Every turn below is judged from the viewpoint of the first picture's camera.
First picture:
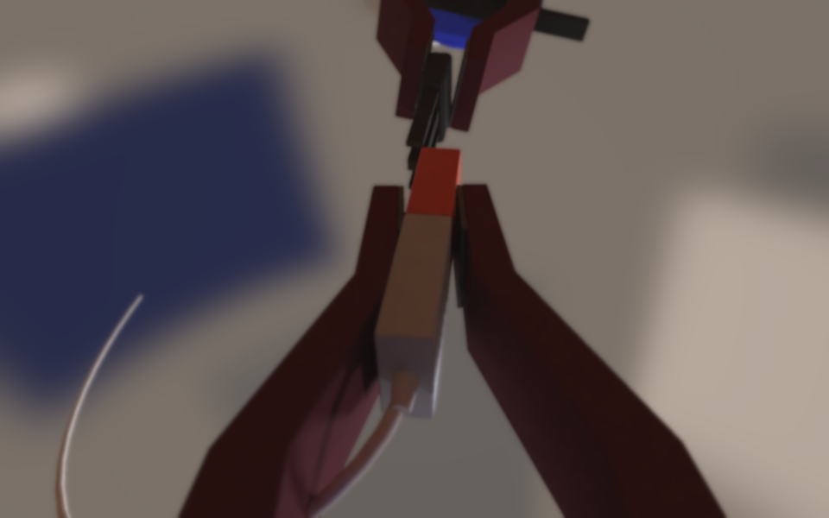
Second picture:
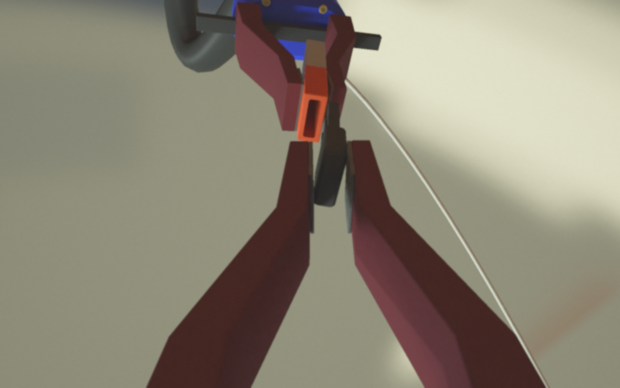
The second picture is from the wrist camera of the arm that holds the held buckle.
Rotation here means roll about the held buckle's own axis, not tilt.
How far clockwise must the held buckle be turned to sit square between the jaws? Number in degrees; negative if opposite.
+11.2
